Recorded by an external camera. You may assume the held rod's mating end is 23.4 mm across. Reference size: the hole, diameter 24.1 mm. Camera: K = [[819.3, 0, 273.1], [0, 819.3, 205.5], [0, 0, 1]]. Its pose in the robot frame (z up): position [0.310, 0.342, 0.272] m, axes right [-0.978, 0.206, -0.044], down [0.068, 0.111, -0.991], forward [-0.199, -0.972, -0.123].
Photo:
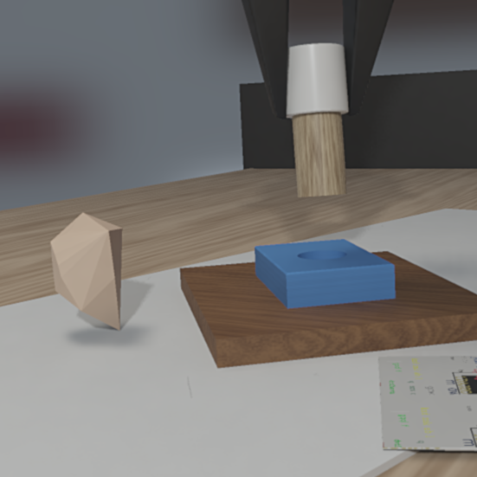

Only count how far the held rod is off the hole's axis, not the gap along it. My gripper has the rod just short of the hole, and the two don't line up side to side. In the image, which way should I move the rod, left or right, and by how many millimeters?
Left, 1.2 mm
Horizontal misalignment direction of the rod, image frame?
right
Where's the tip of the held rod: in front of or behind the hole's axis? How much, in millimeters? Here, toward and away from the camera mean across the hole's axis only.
Hard to tell from this view: probably between 10.0 mm in front and 2.0 mm behind. I'd look again from closer, or from another side.
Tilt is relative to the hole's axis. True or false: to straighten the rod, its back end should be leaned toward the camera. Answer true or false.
true
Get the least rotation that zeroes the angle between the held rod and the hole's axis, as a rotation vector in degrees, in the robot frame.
[-6, 0, 0]
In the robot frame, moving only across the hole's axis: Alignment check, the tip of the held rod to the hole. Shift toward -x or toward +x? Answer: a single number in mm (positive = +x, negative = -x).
-0.3
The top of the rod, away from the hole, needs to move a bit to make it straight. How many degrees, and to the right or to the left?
2° to the right
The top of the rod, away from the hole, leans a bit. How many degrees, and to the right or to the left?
2° to the left
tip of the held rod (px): [322, 195]
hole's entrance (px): [322, 254]
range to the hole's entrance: 40.0 cm
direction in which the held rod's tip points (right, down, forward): [0.07, 1.00, 0.02]
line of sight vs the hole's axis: 79°
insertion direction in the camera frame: [0.04, 0.99, 0.12]
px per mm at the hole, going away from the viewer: 0.4
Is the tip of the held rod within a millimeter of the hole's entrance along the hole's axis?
no
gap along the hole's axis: 29.7 mm
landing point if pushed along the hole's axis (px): [324, 256]
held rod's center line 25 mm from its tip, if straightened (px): [320, 142]
